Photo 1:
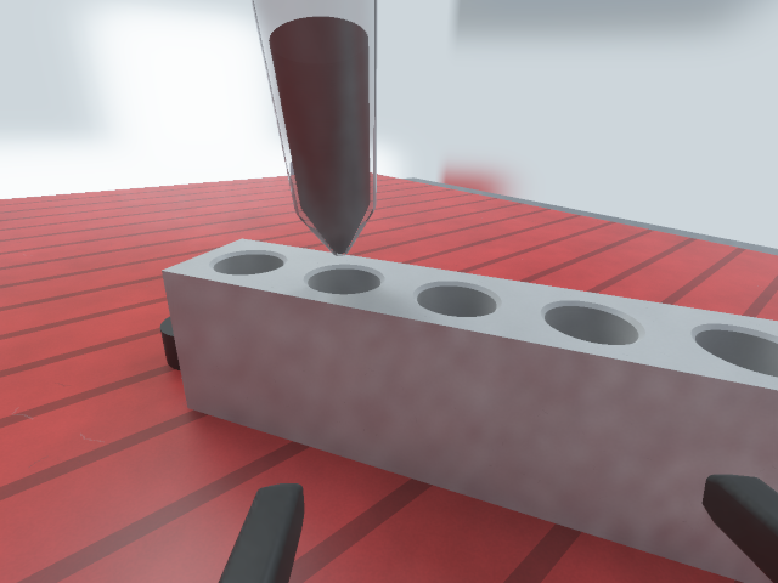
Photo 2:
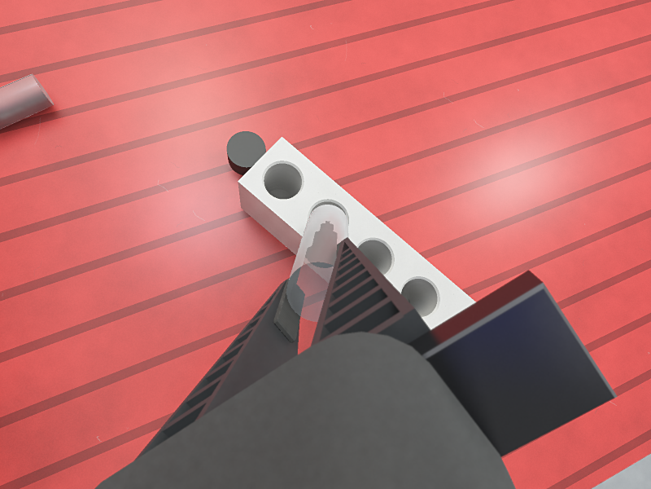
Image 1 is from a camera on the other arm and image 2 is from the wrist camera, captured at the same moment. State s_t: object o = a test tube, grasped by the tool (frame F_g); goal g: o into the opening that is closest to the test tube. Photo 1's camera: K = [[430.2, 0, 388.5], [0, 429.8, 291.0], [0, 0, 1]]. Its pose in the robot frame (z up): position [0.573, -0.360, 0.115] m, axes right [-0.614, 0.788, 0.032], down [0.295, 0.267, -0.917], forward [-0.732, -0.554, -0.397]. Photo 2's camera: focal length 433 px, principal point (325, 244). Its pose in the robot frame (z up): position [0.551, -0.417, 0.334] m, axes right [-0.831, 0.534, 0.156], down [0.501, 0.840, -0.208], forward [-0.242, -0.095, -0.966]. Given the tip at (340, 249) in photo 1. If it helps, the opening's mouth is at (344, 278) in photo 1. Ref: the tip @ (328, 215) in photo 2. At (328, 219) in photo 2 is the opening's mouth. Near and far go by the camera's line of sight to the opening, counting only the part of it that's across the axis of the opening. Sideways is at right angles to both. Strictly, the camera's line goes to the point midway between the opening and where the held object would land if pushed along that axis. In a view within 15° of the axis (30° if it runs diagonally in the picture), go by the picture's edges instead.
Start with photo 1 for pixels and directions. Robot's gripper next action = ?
Tilt the test tube's tail end 3° right and 31° farther from the camera, pivoting on its tip. Move the test tube 1 mm right and 1 mm farther from the camera. Then guide it straight in.
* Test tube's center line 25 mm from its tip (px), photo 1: (334, 192)
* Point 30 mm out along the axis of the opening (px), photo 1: (343, 191)
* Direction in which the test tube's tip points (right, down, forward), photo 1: [-0.03, 0.57, 0.82]
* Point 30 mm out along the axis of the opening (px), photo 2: (336, 206)
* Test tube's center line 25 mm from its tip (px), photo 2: (327, 226)
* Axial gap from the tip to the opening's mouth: 11 mm
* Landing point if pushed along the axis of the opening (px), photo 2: (326, 220)
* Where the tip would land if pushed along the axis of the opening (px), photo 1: (340, 279)
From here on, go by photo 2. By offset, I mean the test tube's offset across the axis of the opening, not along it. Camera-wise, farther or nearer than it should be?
Nearer
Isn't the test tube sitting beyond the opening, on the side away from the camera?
No
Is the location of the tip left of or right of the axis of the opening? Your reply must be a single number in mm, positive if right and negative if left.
-1
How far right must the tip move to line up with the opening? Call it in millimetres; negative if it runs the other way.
1
